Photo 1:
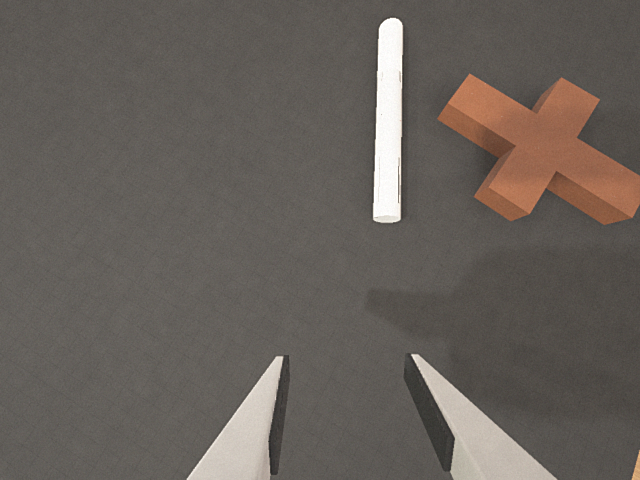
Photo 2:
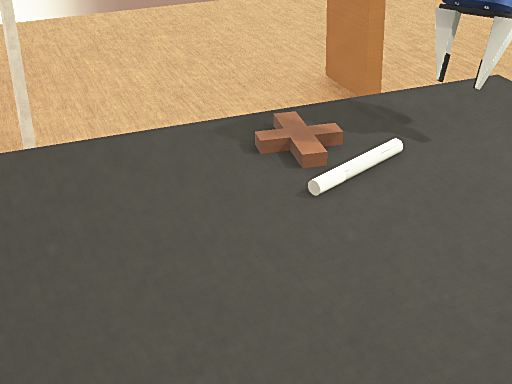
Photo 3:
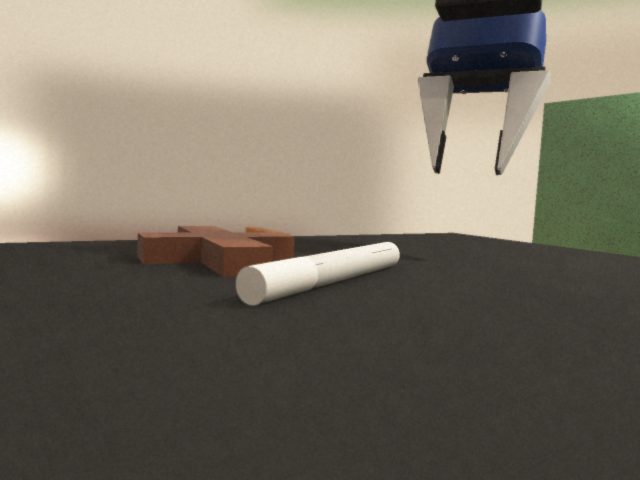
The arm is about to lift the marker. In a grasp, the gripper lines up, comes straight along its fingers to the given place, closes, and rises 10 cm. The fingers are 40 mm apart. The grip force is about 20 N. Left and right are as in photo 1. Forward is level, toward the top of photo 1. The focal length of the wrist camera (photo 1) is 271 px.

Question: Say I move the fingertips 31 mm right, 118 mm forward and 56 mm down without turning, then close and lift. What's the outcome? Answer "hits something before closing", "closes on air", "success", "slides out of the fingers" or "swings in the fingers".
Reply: success
